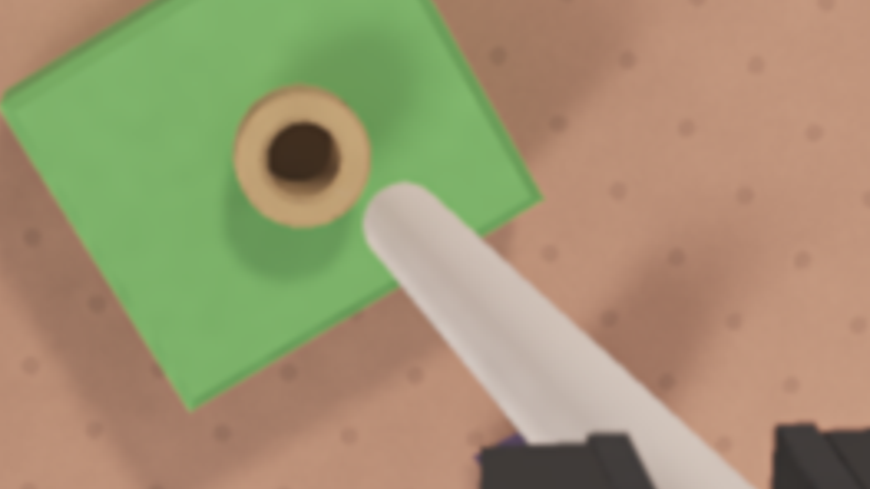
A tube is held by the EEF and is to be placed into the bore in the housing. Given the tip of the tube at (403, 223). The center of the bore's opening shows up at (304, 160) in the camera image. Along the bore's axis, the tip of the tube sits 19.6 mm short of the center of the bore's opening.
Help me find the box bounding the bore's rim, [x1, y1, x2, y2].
[266, 122, 342, 198]
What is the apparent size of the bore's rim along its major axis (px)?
77 px
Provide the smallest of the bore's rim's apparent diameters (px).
76 px
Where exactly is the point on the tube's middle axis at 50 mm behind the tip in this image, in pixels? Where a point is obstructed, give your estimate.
(490, 314)
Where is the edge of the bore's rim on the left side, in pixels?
(266, 160)
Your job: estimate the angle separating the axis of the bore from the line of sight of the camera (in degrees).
8.3 deg
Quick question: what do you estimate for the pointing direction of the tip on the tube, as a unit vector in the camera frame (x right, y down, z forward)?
[-0.10, -0.25, 0.96]
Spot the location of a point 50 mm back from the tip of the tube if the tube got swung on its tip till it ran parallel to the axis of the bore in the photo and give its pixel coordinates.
(472, 316)
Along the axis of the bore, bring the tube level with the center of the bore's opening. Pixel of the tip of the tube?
(383, 195)
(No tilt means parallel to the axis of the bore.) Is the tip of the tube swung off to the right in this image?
No.
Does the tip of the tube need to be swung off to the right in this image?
Yes.
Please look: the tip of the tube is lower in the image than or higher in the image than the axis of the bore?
Lower
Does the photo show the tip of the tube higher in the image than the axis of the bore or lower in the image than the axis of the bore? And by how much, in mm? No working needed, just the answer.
Lower, 3.9 mm
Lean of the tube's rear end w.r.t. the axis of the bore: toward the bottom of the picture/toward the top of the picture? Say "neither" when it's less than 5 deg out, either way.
neither
